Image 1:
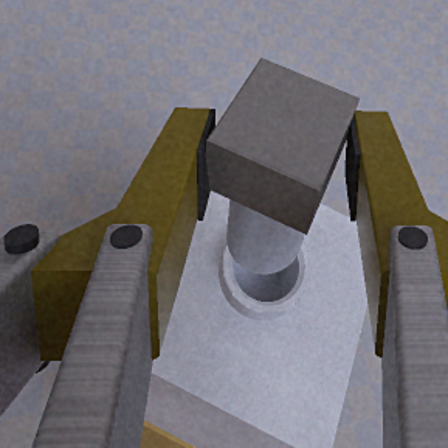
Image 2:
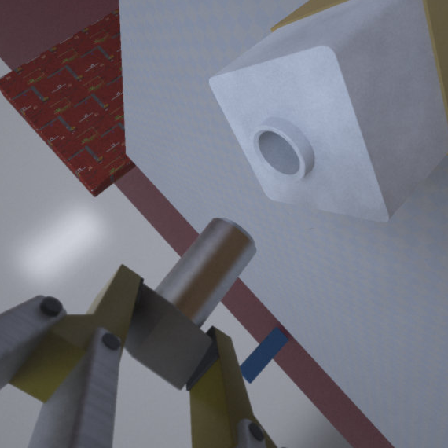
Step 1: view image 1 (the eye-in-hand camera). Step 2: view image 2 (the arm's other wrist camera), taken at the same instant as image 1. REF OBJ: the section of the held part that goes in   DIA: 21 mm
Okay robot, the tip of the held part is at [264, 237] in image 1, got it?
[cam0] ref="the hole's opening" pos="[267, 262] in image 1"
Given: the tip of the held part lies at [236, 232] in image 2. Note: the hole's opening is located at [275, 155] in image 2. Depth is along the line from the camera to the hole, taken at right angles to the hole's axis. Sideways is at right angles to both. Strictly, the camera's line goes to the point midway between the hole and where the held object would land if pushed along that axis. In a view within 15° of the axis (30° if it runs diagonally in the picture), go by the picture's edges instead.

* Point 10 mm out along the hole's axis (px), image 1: [274, 250]
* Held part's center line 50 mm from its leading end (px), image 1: [284, 133]
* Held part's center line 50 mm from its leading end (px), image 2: [152, 341]
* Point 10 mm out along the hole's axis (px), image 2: [260, 169]
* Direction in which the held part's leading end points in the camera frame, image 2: [0.61, -0.74, 0.28]
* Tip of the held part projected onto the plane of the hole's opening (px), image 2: [304, 168]
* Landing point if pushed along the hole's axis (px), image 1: [234, 295]
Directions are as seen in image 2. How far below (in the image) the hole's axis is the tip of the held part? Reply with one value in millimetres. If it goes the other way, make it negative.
12
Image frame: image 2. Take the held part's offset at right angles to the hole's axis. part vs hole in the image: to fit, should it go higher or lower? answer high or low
high
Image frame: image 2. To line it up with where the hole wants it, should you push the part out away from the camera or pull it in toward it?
Push out
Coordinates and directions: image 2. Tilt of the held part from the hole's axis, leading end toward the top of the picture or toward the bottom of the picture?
Up
